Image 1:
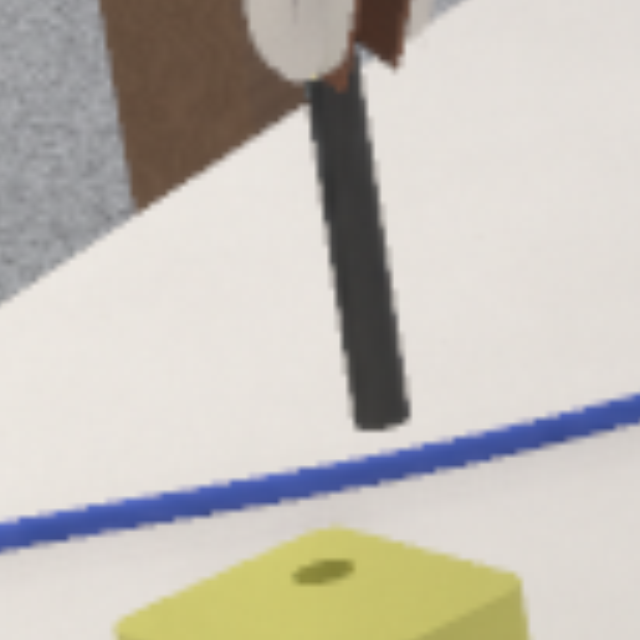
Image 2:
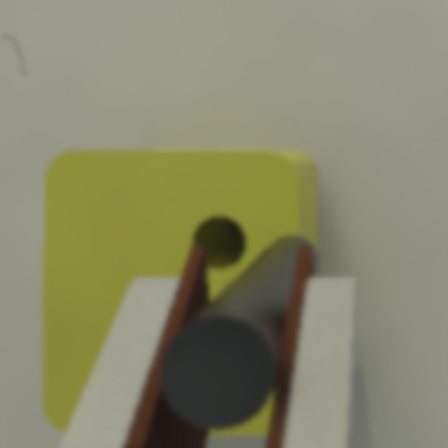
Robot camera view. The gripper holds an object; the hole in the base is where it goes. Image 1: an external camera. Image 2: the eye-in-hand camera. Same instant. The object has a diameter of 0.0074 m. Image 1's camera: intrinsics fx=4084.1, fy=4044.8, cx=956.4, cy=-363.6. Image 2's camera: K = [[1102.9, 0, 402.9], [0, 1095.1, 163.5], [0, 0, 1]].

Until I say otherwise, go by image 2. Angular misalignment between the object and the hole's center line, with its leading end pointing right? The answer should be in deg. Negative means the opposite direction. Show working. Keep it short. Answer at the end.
Leading end at [291, 263]
50 mm back along its center line: [253, 320]
If it were straight, that would be at [238, 325]
The difference has a component of 14.7 px right
At about 11.87 px/mm, that's 14.7 / 11.87 = 1.2 mm
Its rear end leans asin(1.2 / 50) = 1° that way, so its leading end points left
Answer: -1
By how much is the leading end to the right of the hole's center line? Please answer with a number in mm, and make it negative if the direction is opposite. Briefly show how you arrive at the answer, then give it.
Leading end at [291, 263], hole at [219, 242]
Gap along the axis ≈ 16.3 mm
Pushed straight in, it lands at [301, 251]
Its miss has a component of 82.5 px right
Scale that way ≈ 6.94 px/mm
Offset = 82.5 / 6.94 = 11.9 mm
Answer: +11.9
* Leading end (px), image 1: [382, 421]
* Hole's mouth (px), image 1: [323, 572]
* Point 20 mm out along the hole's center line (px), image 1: [299, 424]
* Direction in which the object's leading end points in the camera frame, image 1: [0.12, 0.98, 0.14]
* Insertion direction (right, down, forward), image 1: [0.13, 0.98, 0.16]
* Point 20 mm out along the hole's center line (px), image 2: [194, 256]
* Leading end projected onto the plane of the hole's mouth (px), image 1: [401, 539]
